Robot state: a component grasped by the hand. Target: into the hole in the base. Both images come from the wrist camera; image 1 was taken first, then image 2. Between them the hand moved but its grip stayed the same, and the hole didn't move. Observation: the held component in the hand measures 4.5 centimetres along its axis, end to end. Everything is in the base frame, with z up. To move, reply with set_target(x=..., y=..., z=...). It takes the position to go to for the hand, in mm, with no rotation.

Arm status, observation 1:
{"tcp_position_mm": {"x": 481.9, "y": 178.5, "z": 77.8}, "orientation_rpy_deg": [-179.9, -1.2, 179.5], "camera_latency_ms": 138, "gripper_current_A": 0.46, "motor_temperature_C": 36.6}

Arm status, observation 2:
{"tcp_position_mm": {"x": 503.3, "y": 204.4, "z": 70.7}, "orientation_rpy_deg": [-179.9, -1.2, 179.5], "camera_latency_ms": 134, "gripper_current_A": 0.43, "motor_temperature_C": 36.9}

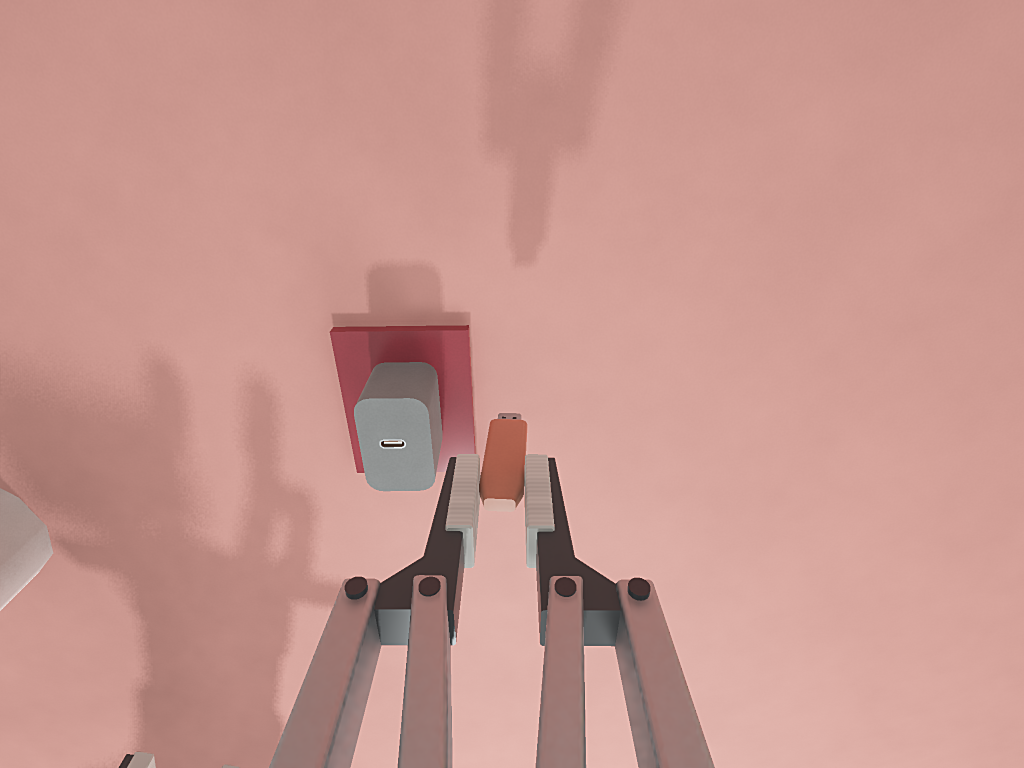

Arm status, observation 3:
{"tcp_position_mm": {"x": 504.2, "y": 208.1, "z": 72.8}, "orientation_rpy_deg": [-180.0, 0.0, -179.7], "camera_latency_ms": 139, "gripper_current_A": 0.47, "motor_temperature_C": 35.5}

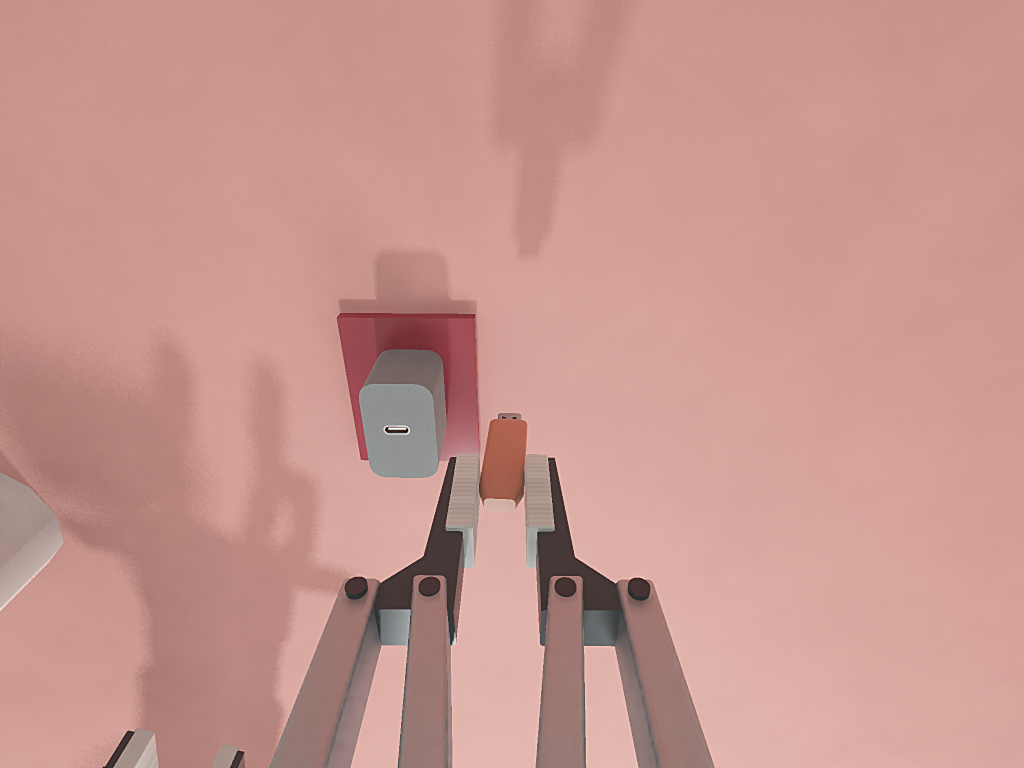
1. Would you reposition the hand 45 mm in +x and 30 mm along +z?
set_target(x=549.2, y=208.1, z=102.8)
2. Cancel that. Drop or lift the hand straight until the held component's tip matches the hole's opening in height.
set_target(x=504.2, y=208.1, z=66.4)
